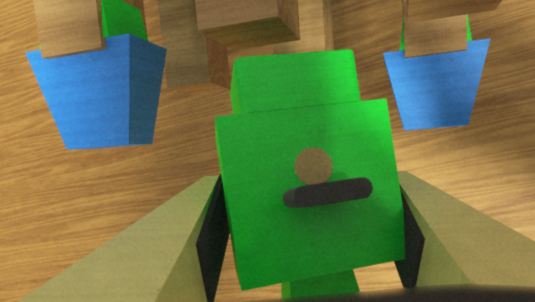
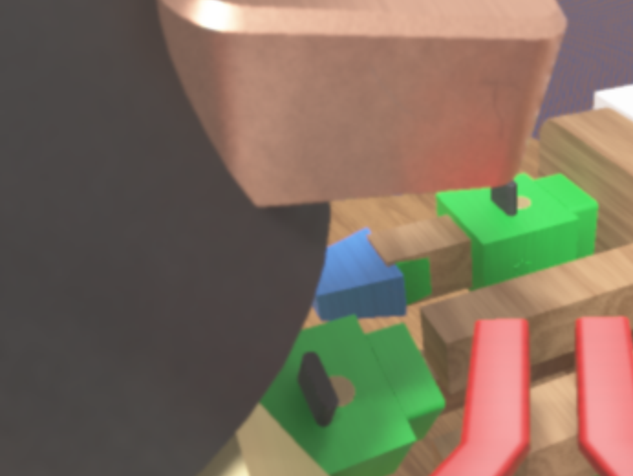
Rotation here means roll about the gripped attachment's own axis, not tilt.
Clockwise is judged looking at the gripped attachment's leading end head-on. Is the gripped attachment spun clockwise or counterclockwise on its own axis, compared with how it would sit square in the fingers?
counterclockwise
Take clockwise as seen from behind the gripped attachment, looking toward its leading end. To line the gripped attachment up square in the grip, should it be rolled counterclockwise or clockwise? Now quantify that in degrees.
counterclockwise, 12 deg
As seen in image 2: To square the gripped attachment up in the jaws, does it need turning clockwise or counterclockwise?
counterclockwise
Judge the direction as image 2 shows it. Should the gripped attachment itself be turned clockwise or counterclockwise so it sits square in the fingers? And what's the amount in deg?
counterclockwise, 12 deg
